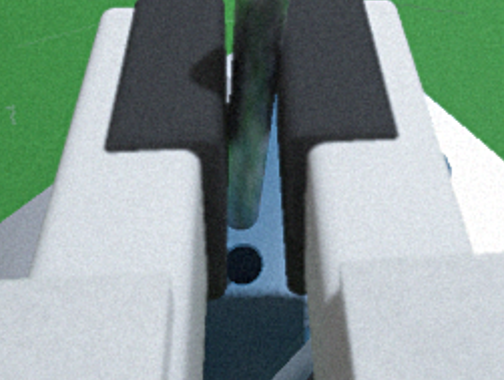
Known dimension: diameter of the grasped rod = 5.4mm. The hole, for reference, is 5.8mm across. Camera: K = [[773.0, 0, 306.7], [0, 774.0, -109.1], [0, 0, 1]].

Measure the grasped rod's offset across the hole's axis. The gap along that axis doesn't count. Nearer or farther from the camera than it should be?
farther
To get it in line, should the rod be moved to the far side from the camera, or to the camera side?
To the camera side, 3 mm.
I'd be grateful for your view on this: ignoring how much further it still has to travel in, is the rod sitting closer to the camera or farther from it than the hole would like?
farther
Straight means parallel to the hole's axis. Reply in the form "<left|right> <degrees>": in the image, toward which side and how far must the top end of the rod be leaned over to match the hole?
left 2
